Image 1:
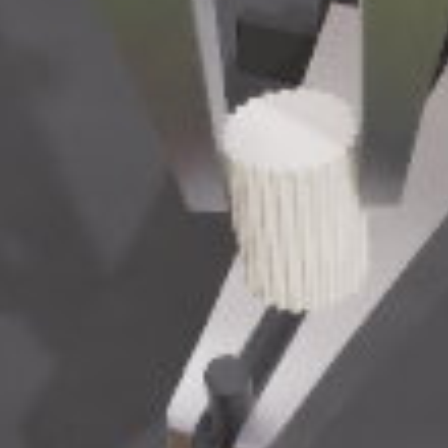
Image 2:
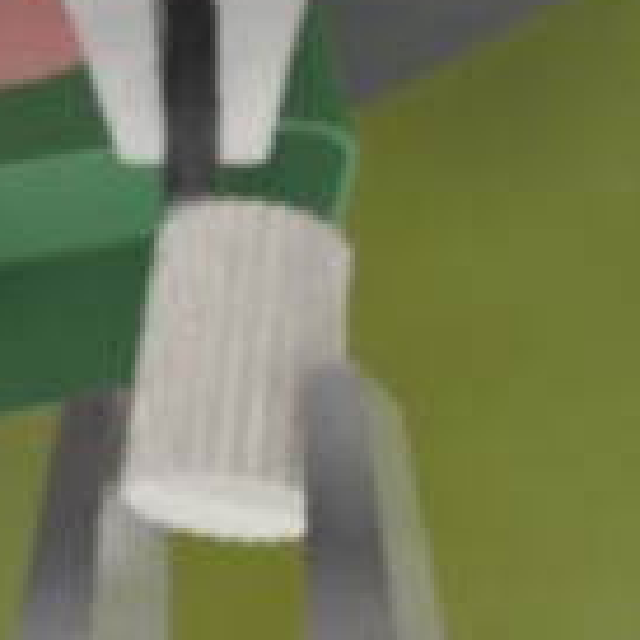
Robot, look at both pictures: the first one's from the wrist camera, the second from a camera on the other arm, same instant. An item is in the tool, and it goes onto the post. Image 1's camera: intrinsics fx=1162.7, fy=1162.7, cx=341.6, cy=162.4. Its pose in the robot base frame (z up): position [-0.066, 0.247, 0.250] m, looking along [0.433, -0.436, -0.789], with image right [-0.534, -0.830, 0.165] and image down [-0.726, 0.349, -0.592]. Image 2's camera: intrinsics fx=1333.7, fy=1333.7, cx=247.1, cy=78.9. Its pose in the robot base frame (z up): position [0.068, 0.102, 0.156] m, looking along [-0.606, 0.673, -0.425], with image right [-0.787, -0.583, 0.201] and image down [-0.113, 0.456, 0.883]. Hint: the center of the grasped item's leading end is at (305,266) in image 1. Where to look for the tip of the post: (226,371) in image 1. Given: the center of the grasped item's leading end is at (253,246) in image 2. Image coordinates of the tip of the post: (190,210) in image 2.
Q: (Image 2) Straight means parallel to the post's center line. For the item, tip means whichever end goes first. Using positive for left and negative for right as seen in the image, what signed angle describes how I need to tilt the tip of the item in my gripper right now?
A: 6°

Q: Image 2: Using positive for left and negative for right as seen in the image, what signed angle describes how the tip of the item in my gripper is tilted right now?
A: -6°

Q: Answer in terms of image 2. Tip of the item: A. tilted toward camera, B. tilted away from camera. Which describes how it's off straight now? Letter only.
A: B

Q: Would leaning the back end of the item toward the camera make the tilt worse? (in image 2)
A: Yes

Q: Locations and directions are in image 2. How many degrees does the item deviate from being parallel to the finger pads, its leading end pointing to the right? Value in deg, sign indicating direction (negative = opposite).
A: 3

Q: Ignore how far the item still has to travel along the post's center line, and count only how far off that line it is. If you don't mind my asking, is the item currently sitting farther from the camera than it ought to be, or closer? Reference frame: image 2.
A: closer

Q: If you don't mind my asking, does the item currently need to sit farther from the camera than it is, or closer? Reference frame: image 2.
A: farther
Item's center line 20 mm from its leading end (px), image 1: (292,149)
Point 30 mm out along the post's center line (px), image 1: (202,231)
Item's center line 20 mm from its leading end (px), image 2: (229,466)
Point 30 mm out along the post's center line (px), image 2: (184,517)
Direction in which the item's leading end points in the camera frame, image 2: [0.10, -0.82, 0.56]
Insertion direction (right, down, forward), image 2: [0.00, -0.89, 0.45]
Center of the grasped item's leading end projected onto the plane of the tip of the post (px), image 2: (253,156)
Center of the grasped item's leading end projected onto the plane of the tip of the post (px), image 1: (308,304)

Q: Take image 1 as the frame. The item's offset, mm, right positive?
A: 12.2 mm

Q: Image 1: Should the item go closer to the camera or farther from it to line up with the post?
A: Closer

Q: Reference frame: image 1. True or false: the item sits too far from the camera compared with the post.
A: True
